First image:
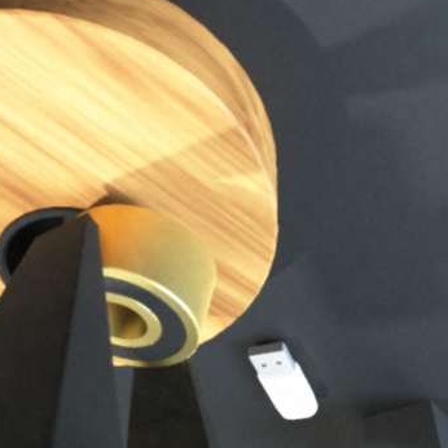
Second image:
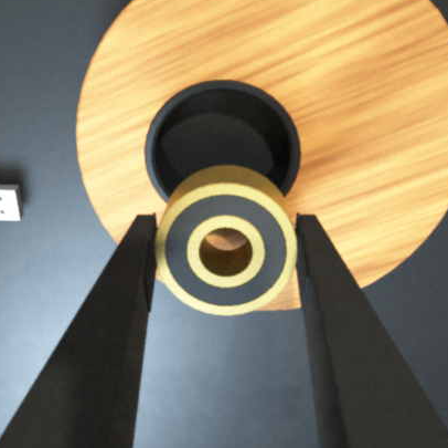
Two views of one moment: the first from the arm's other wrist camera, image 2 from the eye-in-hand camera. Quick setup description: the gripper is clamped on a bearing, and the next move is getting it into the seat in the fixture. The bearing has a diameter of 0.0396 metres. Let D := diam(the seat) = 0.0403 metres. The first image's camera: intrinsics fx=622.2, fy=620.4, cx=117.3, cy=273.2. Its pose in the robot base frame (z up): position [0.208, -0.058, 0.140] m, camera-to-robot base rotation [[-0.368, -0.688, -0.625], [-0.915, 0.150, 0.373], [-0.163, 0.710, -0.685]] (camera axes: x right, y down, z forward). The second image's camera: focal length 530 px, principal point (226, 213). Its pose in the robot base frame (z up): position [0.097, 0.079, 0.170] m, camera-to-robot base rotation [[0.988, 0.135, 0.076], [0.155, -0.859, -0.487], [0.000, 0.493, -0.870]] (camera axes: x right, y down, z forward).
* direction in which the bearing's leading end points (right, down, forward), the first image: [0.30, -0.76, 0.58]
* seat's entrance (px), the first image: (76, 275)

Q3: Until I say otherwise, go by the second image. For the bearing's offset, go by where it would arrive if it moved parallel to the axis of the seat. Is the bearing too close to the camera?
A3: No.

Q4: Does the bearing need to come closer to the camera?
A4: Yes.
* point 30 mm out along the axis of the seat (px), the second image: (221, 208)

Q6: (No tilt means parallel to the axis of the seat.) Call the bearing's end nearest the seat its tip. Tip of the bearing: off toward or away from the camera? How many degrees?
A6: Away, 10°

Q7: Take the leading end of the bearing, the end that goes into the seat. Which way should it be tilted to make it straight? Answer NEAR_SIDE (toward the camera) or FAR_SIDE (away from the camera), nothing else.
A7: NEAR_SIDE
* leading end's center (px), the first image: (138, 261)

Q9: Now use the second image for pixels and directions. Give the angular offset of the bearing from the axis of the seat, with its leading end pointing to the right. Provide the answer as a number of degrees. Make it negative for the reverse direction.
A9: 1
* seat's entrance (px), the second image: (222, 159)
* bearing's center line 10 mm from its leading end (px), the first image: (127, 292)
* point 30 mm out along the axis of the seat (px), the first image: (50, 363)
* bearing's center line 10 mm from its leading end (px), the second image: (226, 240)
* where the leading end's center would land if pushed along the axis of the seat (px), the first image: (140, 251)
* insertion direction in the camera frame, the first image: [0.16, -0.71, 0.69]
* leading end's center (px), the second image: (227, 227)
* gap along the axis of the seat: 3.9 mm
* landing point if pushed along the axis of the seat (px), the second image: (227, 221)

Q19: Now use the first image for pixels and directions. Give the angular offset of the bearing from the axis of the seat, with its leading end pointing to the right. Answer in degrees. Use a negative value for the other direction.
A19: 7

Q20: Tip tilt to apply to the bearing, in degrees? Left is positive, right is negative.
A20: +7°
